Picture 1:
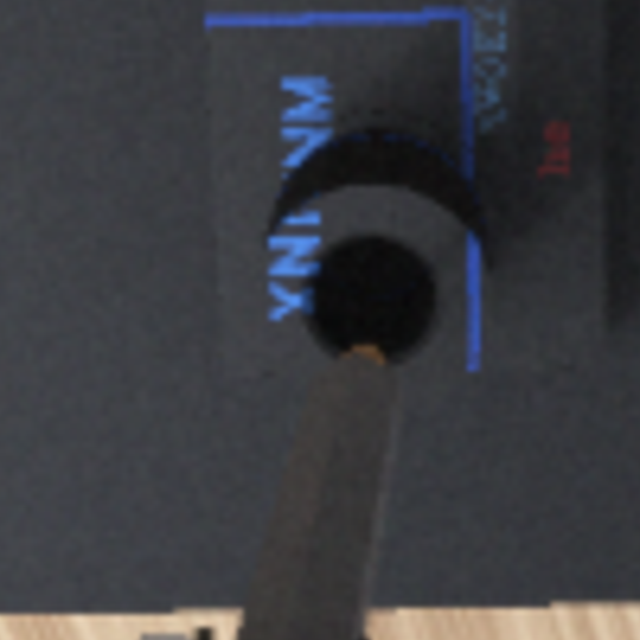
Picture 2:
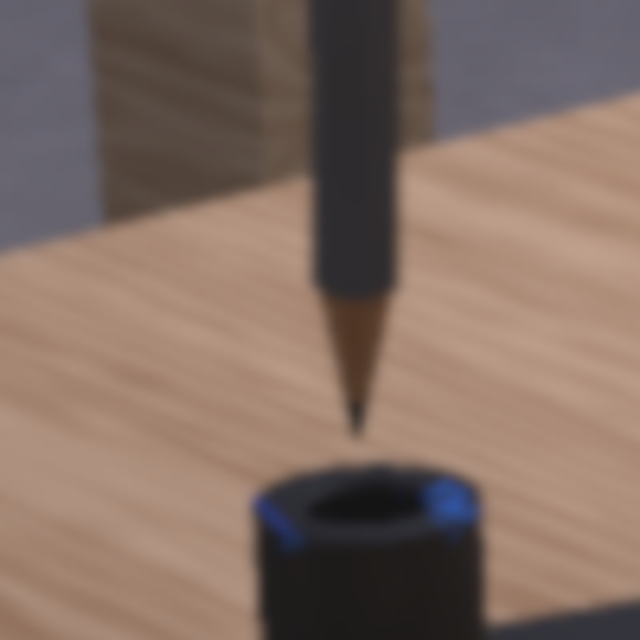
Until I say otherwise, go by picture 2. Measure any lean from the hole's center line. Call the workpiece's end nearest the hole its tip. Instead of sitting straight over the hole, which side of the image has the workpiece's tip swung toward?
Left

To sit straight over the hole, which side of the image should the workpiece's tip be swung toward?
Right

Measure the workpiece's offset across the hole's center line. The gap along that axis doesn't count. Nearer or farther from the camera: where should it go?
nearer

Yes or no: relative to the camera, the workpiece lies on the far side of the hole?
Yes
